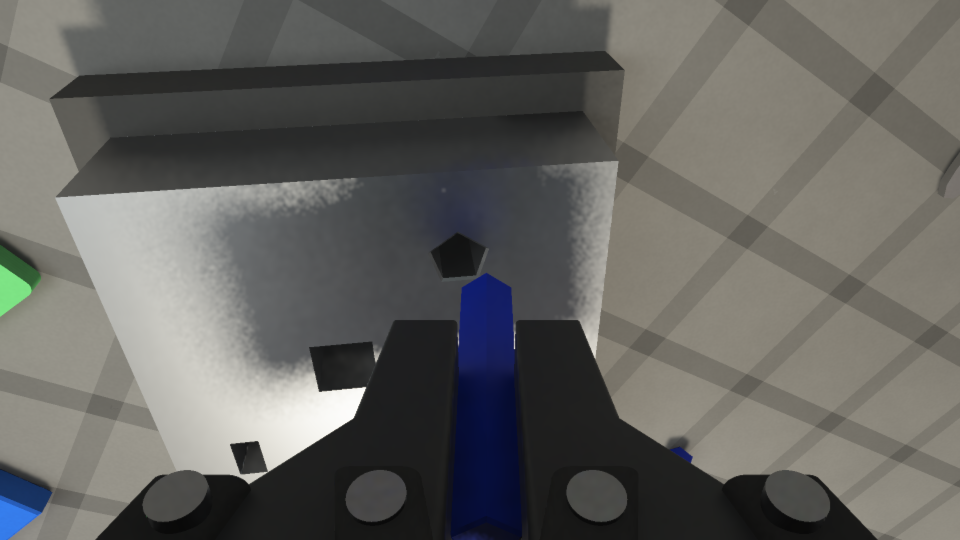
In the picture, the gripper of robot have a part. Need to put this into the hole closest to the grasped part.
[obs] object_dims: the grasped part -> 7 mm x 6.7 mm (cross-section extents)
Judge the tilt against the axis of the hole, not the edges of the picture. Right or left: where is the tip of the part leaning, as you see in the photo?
right

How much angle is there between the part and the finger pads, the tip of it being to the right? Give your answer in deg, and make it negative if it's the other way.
0

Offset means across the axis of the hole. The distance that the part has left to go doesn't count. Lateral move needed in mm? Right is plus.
-3 mm

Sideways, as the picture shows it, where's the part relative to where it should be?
Too far right

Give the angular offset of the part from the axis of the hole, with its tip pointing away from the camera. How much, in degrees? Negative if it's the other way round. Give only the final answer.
+1

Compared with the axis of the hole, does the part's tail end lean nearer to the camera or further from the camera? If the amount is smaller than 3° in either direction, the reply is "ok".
ok

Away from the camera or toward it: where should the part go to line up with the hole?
Toward it

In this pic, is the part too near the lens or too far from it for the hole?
Too far

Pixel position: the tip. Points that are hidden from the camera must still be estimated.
(486, 292)

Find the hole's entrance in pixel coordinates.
(458, 259)

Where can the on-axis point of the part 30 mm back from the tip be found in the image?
(486, 465)

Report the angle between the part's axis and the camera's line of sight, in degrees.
36°

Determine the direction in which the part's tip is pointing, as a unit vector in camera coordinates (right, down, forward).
[0.00, -0.56, 0.83]

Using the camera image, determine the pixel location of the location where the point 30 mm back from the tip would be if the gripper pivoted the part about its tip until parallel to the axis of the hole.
(524, 463)

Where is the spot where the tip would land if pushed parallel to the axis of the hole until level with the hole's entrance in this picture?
(480, 266)
